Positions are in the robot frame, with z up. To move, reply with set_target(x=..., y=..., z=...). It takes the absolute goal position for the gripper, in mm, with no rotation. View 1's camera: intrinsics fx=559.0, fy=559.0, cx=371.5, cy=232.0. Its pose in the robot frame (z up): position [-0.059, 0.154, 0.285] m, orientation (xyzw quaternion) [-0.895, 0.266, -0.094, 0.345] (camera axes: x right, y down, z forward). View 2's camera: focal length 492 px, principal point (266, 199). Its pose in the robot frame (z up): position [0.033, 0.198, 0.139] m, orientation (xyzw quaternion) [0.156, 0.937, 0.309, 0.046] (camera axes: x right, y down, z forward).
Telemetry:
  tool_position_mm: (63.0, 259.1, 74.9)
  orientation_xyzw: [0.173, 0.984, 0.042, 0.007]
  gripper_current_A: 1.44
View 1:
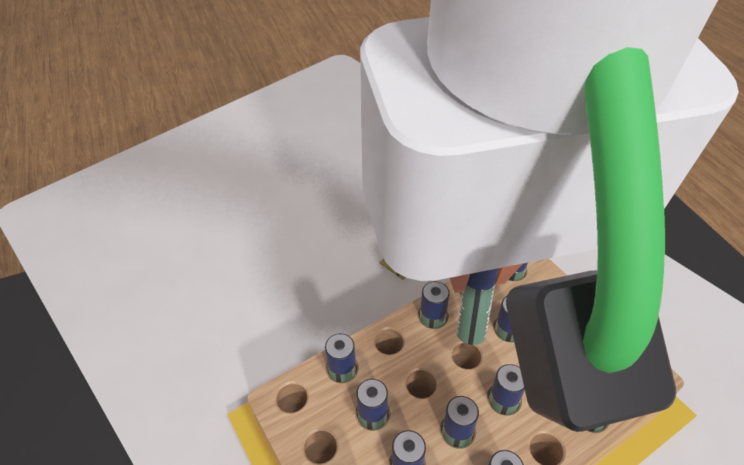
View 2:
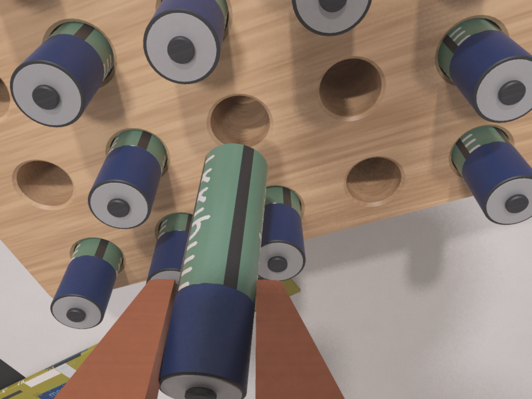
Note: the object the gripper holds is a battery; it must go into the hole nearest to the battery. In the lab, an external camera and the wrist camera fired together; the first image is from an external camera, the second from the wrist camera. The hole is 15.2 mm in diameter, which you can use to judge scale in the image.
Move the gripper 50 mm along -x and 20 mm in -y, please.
set_target(x=13.0, y=239.1, z=74.9)
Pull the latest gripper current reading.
1.44 A
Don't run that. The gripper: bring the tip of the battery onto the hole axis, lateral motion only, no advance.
set_target(x=62.7, y=258.9, z=74.9)
